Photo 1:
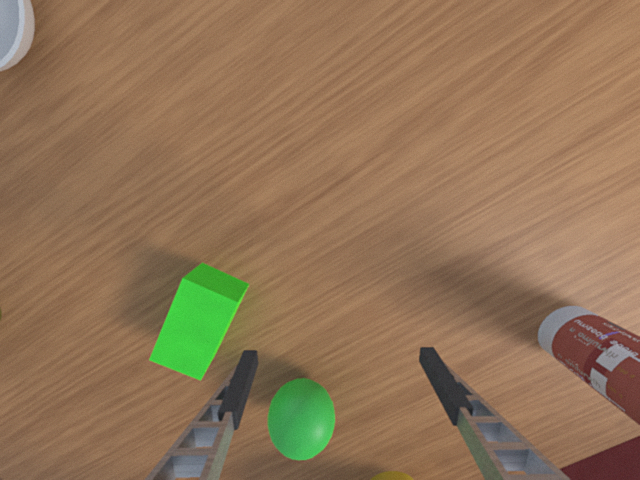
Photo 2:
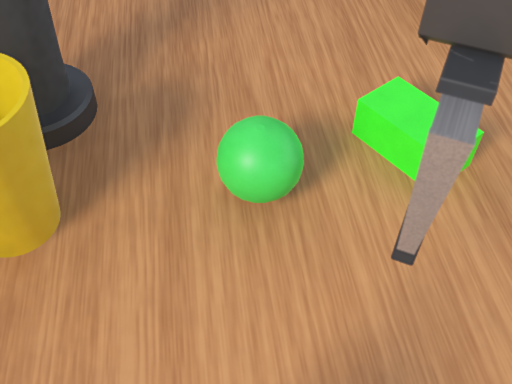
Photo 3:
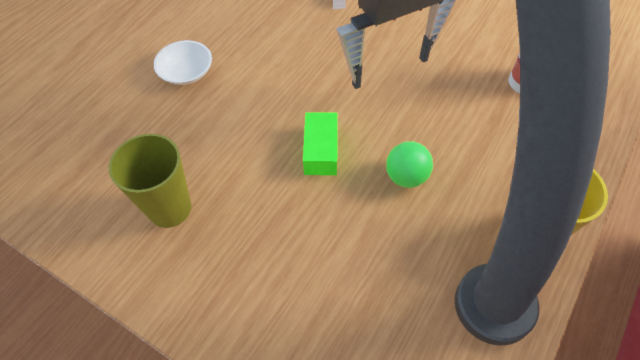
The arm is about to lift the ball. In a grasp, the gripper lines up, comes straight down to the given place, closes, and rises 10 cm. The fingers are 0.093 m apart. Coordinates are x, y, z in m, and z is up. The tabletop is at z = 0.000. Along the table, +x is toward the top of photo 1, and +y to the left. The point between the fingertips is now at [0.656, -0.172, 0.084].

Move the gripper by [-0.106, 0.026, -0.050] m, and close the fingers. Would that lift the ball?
Yes.

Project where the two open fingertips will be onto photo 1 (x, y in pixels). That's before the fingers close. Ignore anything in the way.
[248, 422] and [355, 420]

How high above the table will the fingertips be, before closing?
0.035 m
